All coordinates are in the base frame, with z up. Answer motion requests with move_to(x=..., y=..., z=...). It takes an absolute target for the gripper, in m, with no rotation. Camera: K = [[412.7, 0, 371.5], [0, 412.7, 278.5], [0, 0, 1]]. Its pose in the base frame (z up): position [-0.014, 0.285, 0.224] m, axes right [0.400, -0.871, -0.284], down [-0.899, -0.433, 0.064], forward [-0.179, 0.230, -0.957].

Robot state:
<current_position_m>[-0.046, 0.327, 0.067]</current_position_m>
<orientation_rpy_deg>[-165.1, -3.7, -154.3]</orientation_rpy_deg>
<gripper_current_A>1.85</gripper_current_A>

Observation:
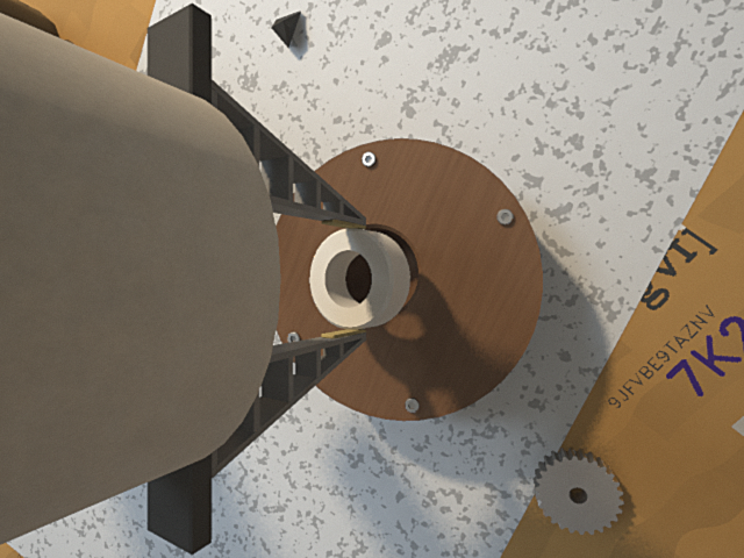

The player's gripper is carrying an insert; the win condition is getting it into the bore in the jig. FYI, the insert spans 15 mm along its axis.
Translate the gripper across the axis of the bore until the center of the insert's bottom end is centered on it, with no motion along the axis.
move_to(x=-0.045, y=0.329, z=0.067)
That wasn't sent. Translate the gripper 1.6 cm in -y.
move_to(x=-0.046, y=0.311, z=0.067)
